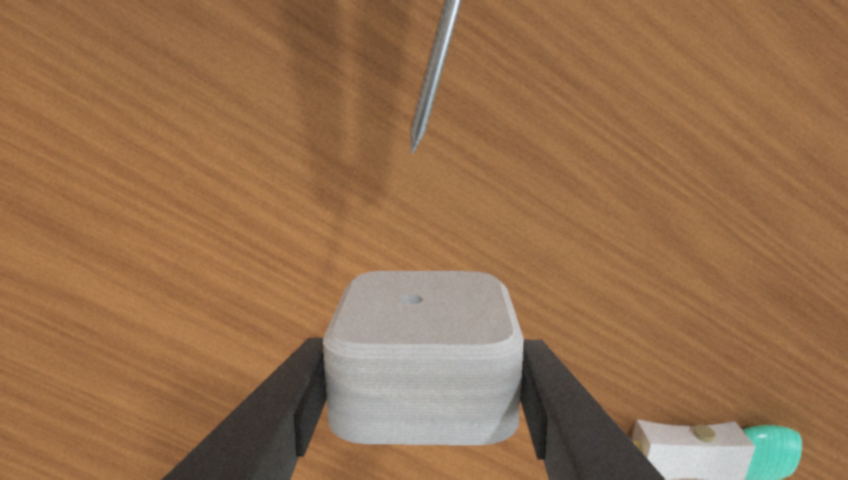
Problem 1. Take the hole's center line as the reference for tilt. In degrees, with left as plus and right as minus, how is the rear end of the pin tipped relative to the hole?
-16°
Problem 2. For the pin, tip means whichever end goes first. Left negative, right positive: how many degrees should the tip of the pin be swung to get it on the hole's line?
16°
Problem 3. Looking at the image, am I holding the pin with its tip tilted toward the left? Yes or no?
Yes
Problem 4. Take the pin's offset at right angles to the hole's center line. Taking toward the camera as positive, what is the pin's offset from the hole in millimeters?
10.4 mm
